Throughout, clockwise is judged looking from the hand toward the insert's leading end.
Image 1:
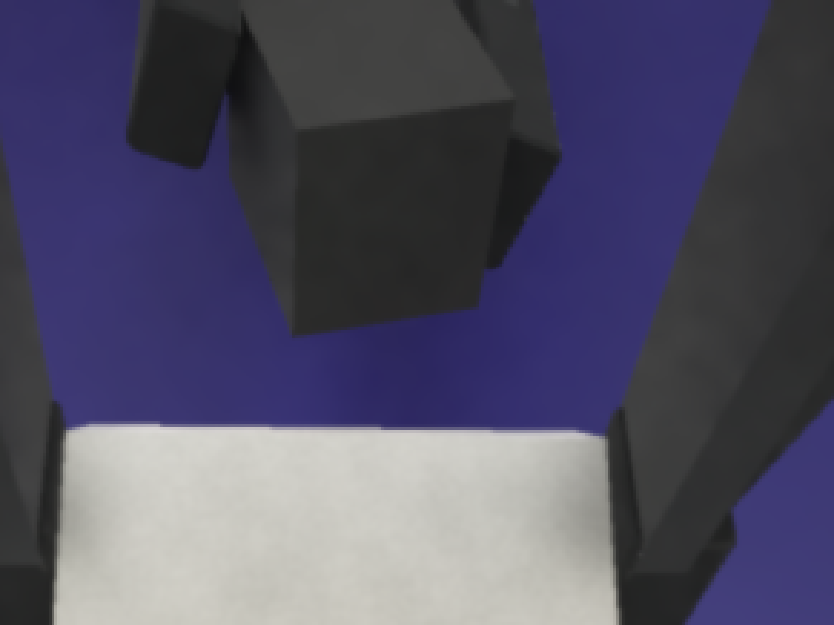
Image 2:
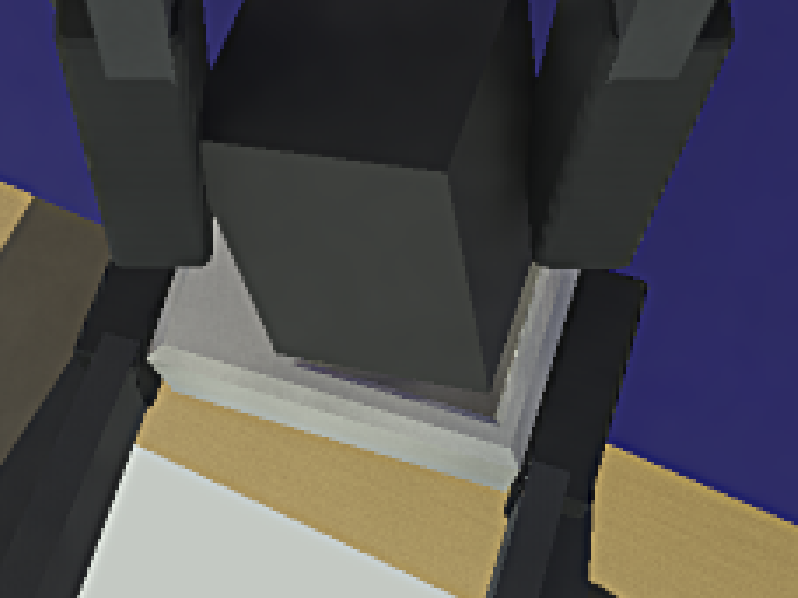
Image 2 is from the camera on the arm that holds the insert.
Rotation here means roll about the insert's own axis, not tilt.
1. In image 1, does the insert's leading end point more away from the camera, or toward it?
toward
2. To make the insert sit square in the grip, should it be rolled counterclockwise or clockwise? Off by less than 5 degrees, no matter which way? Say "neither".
counterclockwise
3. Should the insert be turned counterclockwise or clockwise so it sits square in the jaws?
counterclockwise
